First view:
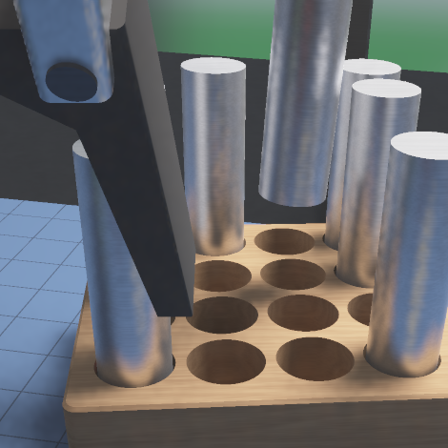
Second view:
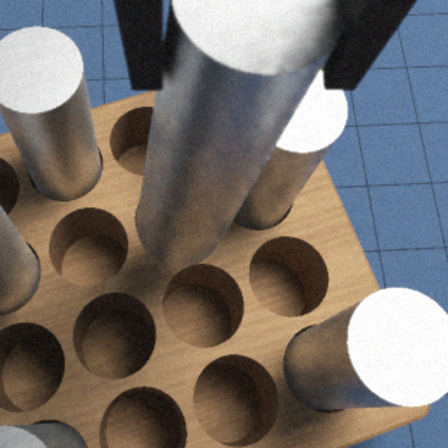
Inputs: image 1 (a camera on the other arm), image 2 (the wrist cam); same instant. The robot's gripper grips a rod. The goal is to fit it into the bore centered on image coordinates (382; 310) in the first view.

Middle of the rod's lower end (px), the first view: (292, 193)
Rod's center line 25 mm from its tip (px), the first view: (299, 132)
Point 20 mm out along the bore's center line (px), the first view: (388, 267)
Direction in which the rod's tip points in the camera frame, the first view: [-0.09, 0.84, 0.53]
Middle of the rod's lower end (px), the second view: (179, 223)
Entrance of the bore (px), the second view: (288, 275)
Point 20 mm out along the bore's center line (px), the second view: (299, 265)
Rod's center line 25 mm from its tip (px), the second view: (188, 198)
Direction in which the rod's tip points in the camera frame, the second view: [-0.08, 0.42, 0.90]
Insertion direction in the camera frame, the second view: [-0.02, 0.40, 0.92]
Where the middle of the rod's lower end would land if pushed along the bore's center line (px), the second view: (174, 253)
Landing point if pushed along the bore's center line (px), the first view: (287, 287)
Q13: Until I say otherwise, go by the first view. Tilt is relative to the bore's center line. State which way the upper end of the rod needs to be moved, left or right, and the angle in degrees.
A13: Left, 3 degrees
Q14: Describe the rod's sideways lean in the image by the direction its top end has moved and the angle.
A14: Right, 3°
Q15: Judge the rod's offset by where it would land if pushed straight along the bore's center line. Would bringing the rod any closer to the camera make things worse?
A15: No
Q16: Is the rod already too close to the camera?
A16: No
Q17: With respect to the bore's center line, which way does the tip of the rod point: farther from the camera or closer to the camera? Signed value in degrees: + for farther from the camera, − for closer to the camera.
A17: -1
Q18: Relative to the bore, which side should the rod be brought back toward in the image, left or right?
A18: Right
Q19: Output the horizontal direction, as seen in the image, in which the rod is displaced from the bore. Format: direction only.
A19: left
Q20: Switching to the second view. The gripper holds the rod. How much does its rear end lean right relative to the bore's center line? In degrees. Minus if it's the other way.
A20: 3
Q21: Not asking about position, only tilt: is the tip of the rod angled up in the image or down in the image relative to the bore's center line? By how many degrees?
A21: 2° down
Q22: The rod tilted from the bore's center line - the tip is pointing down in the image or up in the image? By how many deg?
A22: 2° down
